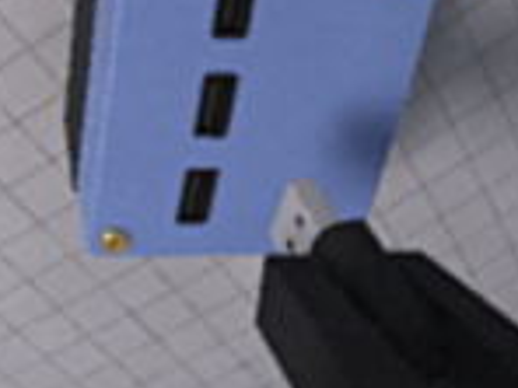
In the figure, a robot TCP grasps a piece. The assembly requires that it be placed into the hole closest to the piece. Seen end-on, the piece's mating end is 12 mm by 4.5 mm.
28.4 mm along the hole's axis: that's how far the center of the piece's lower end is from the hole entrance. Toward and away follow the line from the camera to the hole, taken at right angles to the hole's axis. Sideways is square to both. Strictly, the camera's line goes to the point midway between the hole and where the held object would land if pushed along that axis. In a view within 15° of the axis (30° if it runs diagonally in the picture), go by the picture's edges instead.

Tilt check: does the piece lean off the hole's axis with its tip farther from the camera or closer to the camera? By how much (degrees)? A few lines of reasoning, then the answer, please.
If it were straight, the piece would be seen about 44° from end-on
It's seen about 57° from end-on
Its back end leans 57 - 44 = 13° farther from the camera, so its tip points closer to the camera
=> 13° closer
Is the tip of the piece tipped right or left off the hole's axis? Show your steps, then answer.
Tip at (290, 205)
20 mm back along its center line: (350, 299)
If it were straight, that would be at (324, 294)
The difference has a component of 24.4 px right
At about 6.85 px/mm, that's 24.4 / 6.85 = 3.6 mm
Its back end leans asin(3.6 / 20) = 10° that way, so its tip points left
=> Left
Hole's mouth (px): (215, 106)
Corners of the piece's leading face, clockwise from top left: (288, 180), (312, 175), (291, 229), (268, 234)
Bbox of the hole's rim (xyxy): [196, 76, 235, 134]
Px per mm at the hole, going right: 5.5
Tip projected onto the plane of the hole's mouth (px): (249, 104)
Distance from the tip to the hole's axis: 6.3 mm
